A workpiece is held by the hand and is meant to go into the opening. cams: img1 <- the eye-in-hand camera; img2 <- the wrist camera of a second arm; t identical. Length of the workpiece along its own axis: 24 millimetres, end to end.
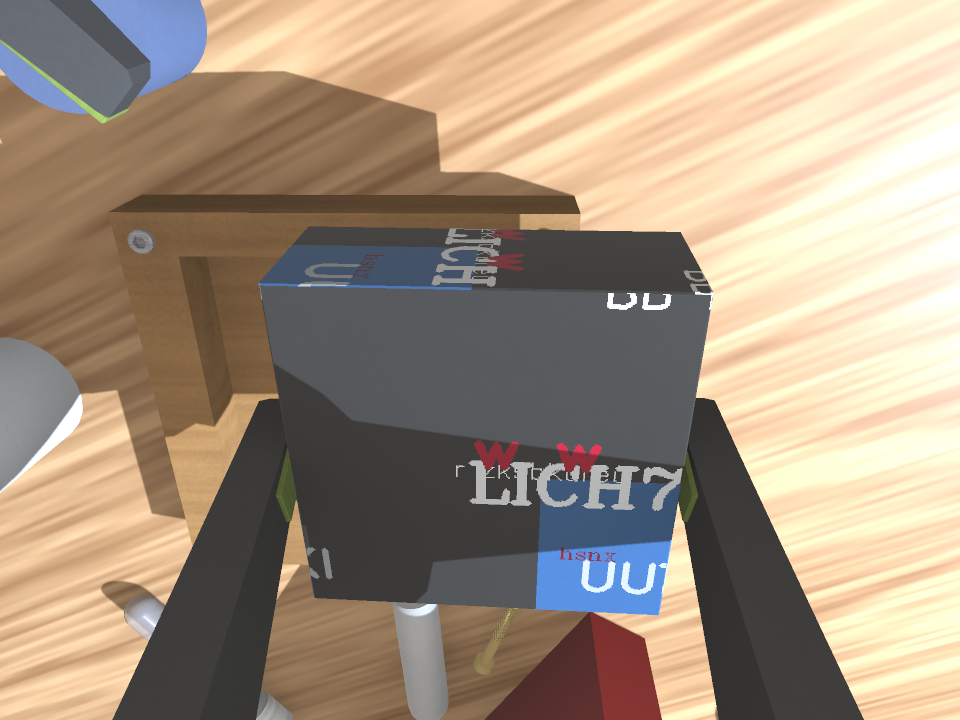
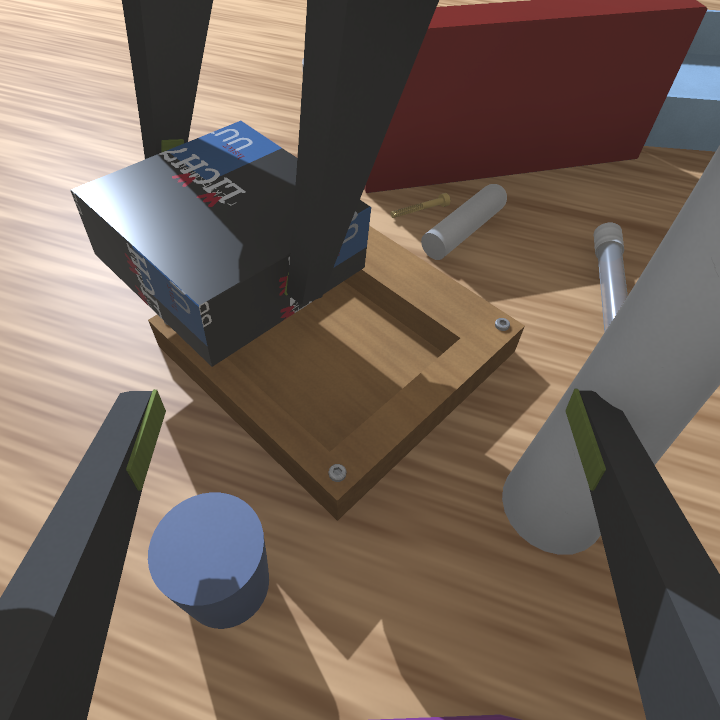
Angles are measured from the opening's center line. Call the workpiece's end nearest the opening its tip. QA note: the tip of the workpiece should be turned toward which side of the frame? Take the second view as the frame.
Right

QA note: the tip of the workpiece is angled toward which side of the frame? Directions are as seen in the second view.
Left

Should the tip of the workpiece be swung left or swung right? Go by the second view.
It should be swung right.

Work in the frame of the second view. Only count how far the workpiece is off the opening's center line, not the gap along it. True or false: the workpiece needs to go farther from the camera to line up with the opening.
False

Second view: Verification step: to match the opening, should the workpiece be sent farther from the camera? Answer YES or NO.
NO

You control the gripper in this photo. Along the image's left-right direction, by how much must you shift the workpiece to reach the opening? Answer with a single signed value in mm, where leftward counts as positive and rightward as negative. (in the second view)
-28.8 mm

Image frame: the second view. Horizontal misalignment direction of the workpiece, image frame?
left
